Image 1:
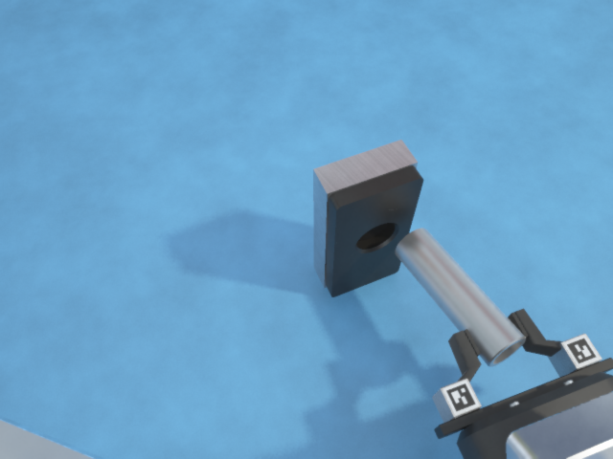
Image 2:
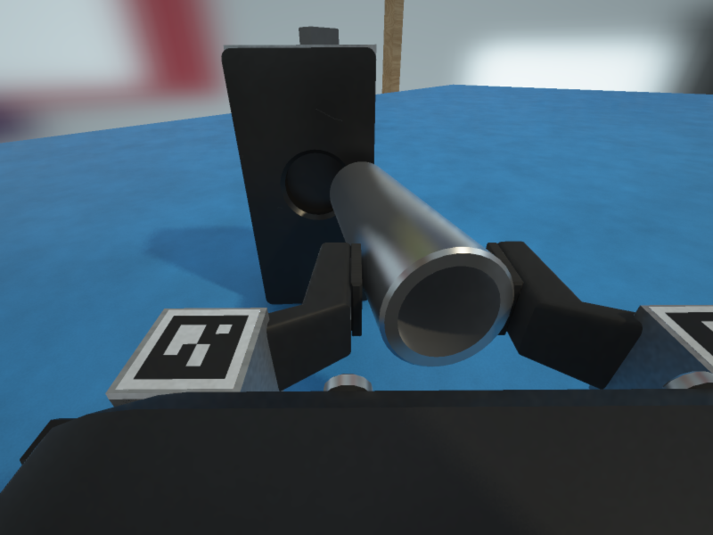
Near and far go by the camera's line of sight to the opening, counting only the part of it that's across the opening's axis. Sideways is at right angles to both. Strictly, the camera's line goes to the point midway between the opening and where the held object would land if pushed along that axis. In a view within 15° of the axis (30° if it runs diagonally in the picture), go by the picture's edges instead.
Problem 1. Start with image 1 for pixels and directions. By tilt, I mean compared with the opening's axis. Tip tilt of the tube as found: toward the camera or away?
As found, the tip is tilted 3° away from the camera.
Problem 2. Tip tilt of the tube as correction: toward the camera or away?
As correction, the tip should be tilted 3° toward the camera.
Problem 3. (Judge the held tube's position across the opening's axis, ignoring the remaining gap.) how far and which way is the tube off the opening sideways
18.7 mm right
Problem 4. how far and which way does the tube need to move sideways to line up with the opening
18.7 mm left
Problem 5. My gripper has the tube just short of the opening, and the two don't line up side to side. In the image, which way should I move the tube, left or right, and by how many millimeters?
Left, 18.7 mm
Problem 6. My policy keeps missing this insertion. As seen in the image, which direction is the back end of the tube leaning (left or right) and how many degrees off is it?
Right, 8 degrees
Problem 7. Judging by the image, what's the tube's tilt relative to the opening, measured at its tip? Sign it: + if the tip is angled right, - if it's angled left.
-8°
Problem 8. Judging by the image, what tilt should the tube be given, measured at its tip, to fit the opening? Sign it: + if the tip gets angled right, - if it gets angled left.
8°
